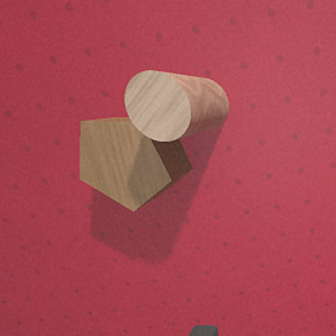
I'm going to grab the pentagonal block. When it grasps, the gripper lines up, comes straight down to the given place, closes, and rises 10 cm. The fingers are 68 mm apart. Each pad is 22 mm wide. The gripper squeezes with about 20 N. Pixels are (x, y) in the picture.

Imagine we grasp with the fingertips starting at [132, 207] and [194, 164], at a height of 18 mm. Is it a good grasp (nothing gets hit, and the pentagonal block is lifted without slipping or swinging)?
Yes
